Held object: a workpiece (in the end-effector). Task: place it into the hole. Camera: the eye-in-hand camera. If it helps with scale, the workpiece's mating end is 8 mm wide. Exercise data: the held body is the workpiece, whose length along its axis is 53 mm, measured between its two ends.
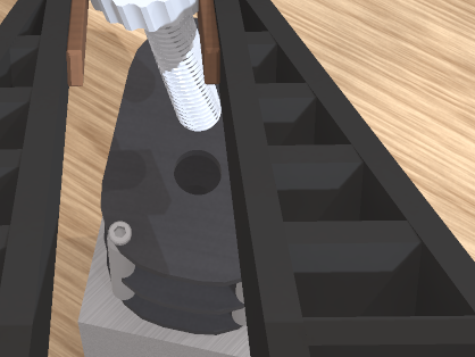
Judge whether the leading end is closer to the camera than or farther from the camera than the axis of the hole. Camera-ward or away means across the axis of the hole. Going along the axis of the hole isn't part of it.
farther
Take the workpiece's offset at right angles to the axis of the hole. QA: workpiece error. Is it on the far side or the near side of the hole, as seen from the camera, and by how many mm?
Far side, 2.4 mm
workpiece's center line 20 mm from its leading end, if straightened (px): (203, 58)
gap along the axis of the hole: 21.5 mm
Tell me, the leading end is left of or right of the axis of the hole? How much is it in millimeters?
0.5 mm left
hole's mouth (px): (197, 172)
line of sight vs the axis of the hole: 22°
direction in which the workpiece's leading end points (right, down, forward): [0.21, 0.54, 0.81]
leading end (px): (199, 111)
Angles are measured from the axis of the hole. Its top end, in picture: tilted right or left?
left
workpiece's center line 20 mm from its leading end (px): (181, 58)
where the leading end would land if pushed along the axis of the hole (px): (195, 160)
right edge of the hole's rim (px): (221, 174)
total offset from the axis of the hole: 2.4 mm
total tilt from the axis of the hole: 10°
